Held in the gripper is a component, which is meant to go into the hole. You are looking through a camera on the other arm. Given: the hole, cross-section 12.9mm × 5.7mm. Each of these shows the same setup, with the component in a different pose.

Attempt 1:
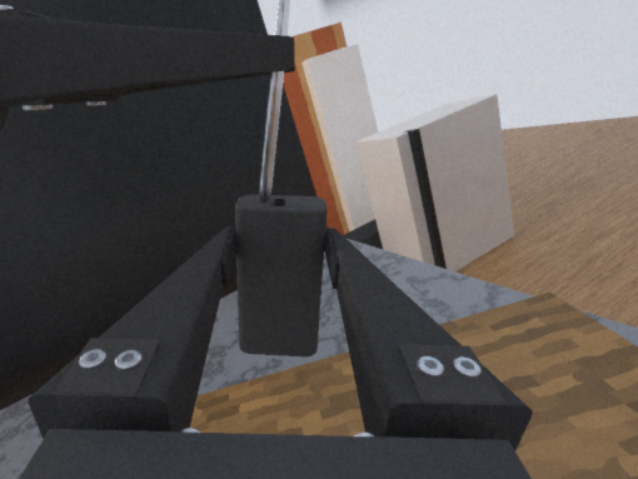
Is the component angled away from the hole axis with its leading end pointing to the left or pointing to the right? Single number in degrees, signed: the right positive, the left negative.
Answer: -5
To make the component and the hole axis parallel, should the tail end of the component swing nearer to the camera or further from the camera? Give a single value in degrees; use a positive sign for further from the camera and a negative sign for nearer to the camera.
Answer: 0
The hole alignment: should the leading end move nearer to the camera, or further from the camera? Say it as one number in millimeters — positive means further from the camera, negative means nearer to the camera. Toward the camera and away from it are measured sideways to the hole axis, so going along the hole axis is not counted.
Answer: 0
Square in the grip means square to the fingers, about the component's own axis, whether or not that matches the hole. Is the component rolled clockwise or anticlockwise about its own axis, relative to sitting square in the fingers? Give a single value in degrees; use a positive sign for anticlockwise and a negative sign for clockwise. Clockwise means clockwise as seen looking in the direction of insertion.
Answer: -15
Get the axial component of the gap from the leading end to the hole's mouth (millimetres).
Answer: 0

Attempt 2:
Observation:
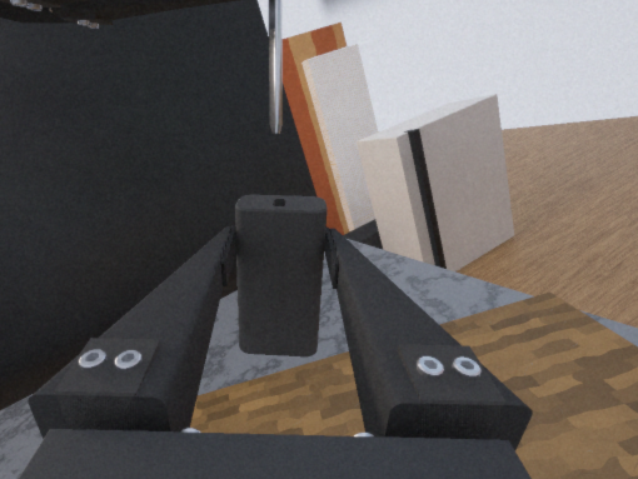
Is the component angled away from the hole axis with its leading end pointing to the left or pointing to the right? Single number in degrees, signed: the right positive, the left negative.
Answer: 1
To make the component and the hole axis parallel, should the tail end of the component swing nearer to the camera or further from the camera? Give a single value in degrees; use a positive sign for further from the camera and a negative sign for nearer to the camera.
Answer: -7
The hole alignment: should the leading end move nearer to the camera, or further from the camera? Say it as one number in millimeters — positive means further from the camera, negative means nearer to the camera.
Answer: -4
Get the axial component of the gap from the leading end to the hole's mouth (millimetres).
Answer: 31

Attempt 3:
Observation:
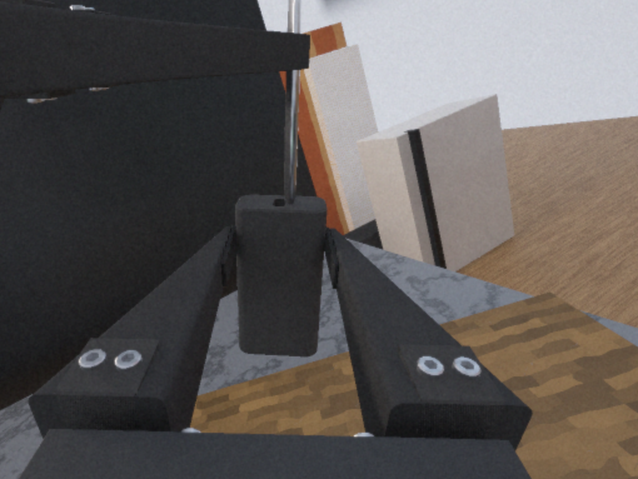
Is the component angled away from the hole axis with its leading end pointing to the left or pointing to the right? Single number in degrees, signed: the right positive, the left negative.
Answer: 0
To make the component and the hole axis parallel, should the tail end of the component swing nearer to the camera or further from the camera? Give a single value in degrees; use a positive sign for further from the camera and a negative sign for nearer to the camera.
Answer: 5
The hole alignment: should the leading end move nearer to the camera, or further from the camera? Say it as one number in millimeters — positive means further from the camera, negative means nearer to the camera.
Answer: 0
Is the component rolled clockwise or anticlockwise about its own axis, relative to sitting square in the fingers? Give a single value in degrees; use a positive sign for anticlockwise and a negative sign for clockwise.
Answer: 19
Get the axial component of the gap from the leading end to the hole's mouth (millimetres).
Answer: 0
